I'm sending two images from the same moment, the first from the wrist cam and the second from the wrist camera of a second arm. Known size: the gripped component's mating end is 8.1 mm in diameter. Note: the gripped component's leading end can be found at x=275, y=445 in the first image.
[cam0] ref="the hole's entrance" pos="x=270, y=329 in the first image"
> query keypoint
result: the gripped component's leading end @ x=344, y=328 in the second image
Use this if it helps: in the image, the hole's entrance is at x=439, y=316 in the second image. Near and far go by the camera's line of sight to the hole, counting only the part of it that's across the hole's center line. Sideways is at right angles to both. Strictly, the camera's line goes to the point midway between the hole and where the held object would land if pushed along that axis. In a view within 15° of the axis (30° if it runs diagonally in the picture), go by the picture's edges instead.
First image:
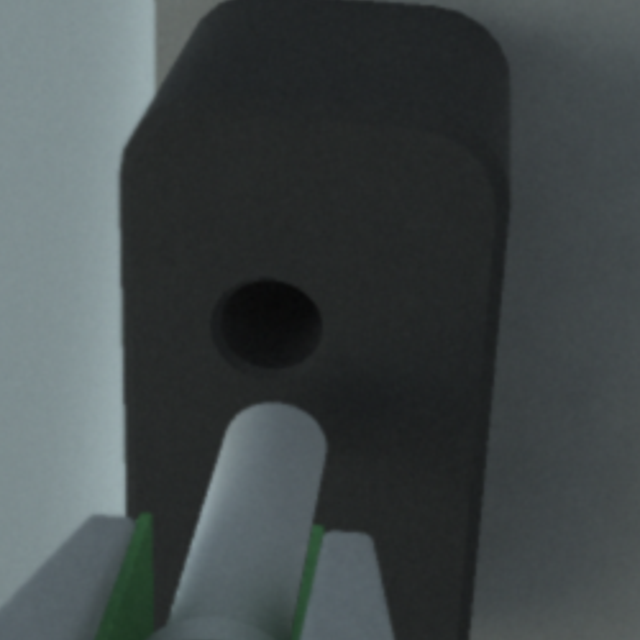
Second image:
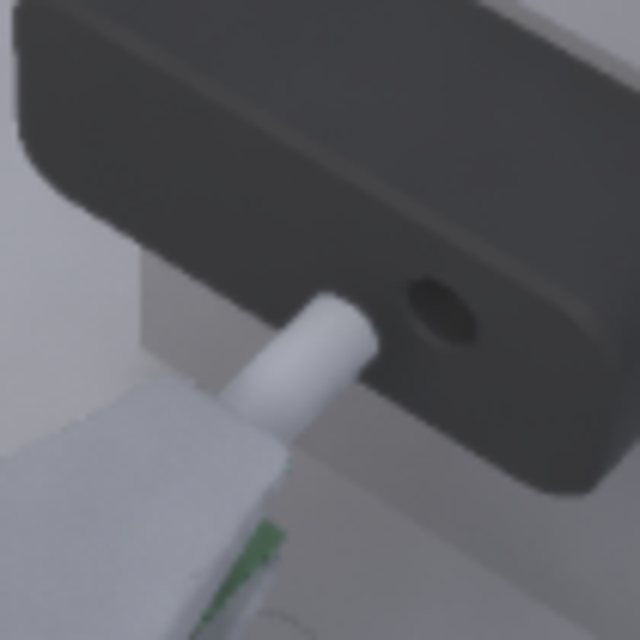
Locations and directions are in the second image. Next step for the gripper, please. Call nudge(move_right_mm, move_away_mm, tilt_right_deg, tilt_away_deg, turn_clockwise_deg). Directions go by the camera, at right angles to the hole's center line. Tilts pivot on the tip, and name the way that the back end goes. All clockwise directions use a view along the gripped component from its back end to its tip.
nudge(5.9, -4.0, 0, 0, 0)
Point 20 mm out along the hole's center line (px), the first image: x=226, y=480
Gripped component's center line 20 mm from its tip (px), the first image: x=231, y=621
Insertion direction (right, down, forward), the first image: [0.00, -0.39, 0.92]
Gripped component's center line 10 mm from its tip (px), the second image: x=282, y=391
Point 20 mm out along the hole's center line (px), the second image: x=316, y=444
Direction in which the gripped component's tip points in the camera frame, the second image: [0.62, -0.65, 0.44]
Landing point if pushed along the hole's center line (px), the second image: x=380, y=290
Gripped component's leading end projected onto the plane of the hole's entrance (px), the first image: x=286, y=402
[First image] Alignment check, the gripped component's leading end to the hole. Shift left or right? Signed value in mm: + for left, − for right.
+2.8
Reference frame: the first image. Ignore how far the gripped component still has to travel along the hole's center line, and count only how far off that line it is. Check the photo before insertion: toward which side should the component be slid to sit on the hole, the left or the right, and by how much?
The left, 2.8 mm
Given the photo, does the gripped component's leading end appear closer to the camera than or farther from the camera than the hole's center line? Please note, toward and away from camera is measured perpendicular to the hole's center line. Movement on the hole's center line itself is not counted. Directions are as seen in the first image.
Farther
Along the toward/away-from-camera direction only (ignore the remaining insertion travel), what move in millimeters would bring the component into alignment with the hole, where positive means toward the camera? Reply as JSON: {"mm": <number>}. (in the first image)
{"mm": 6.5}
